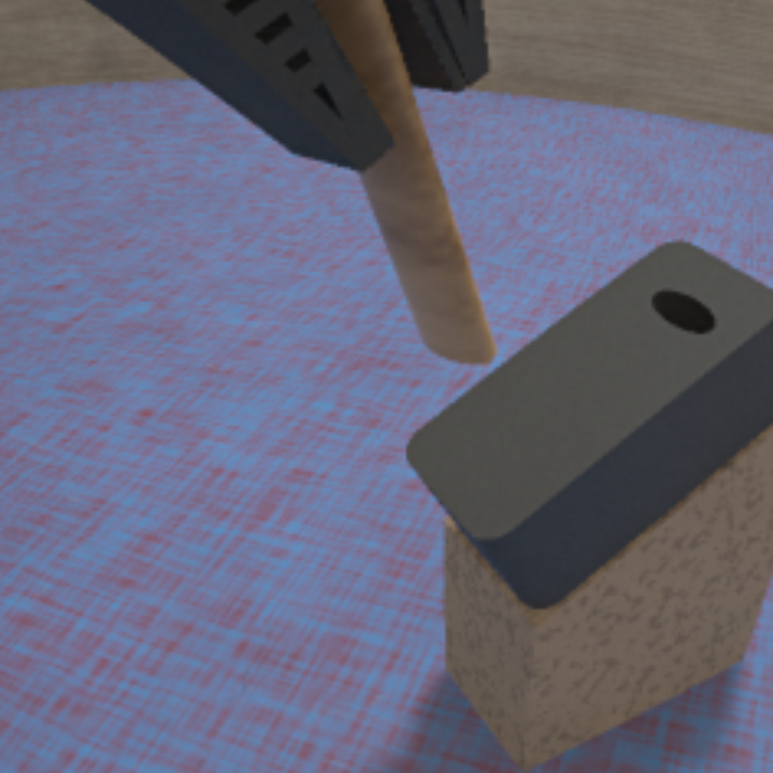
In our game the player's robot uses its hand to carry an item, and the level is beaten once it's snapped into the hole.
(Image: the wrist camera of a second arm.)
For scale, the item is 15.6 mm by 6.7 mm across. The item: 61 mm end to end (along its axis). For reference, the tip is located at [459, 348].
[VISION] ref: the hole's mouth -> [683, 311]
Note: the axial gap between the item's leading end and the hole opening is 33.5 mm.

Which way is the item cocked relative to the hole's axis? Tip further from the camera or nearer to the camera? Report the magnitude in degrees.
7° nearer
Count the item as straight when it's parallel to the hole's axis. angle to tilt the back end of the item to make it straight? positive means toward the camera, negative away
+7°
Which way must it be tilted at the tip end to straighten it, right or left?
right
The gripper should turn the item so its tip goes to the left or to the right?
So the tip goes to the right.
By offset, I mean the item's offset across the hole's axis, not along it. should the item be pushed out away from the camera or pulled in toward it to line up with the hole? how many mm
pushed out away from the camera, 25.6 mm
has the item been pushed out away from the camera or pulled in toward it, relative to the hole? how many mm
pulled in toward the camera, 25.6 mm
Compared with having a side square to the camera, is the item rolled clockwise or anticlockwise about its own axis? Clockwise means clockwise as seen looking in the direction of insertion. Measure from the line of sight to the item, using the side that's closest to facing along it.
anticlockwise
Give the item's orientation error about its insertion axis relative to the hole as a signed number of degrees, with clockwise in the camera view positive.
-10°
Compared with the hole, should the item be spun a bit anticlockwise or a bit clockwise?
clockwise
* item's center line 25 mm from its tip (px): [404, 192]
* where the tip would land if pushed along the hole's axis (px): [540, 484]
